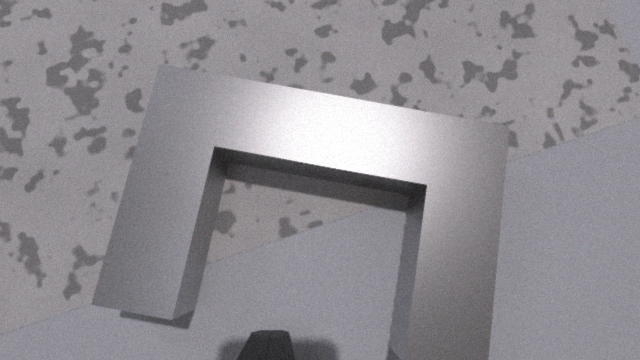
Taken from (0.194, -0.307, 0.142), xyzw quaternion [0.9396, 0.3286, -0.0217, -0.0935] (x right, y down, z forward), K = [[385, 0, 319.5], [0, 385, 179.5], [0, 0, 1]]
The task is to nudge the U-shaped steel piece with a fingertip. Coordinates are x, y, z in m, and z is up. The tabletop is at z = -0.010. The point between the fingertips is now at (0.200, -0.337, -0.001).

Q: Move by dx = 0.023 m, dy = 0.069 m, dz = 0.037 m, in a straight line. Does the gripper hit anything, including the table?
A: No.

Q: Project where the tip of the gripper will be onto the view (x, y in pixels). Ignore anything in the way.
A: (481, 209)
